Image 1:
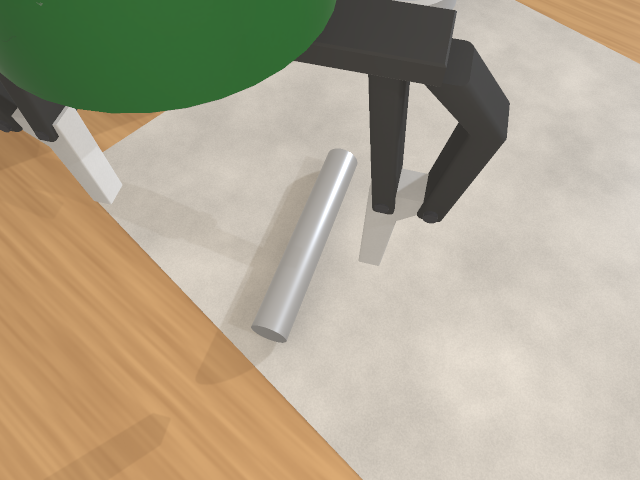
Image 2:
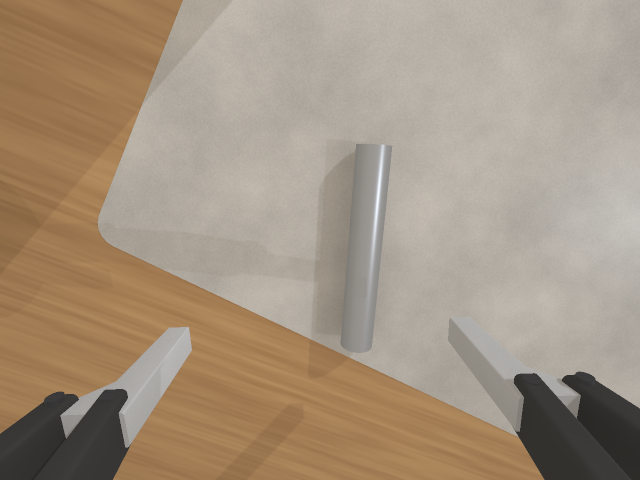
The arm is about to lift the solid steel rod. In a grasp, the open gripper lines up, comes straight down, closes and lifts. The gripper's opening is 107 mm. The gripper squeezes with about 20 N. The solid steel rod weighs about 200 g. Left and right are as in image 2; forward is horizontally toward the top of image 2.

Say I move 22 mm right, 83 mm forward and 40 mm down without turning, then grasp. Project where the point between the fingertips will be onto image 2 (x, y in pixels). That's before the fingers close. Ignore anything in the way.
[365, 133]

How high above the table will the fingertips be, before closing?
11 mm

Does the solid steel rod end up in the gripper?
No
